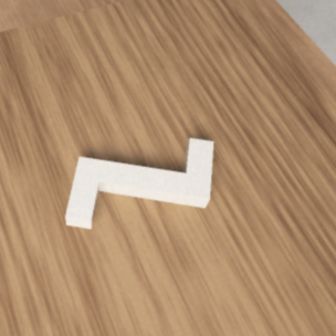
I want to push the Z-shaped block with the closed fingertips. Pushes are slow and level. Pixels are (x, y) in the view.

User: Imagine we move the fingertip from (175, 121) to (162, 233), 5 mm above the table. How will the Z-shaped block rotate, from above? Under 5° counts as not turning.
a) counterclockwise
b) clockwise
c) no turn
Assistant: b
